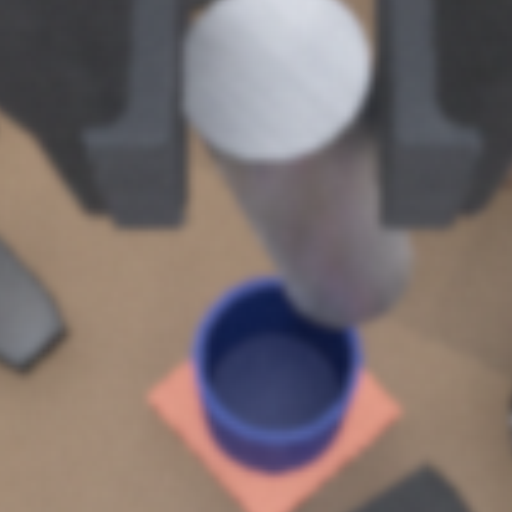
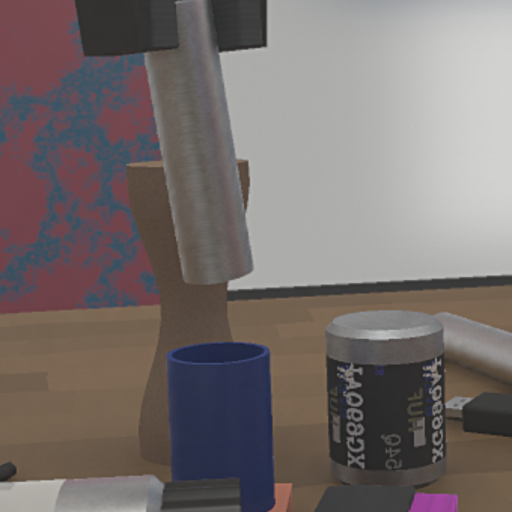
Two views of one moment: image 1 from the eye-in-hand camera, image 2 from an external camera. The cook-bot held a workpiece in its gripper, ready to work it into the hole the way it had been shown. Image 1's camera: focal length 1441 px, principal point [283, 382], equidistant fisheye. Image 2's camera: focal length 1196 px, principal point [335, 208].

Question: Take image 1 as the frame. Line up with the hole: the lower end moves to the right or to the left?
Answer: left
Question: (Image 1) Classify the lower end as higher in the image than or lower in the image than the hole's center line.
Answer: higher
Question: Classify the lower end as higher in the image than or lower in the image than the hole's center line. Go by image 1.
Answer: higher
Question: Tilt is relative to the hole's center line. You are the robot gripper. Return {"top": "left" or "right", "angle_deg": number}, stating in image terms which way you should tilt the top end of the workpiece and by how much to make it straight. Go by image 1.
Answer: {"top": "right", "angle_deg": 9}
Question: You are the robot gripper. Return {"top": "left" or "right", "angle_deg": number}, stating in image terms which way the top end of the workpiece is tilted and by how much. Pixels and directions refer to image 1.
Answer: {"top": "left", "angle_deg": 9}
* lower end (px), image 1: [347, 263]
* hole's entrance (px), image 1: [277, 357]
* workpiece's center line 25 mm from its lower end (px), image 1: [326, 208]
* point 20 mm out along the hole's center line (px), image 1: [279, 326]
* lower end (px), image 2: [218, 273]
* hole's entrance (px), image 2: [218, 352]
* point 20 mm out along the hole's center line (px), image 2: [214, 271]
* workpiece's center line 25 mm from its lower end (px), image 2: [202, 177]
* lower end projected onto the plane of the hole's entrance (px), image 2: [221, 341]
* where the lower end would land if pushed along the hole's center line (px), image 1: [340, 295]
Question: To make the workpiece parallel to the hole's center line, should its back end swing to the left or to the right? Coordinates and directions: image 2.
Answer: right
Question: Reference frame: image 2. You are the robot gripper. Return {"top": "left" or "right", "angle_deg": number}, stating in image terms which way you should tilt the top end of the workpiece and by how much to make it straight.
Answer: {"top": "right", "angle_deg": 7}
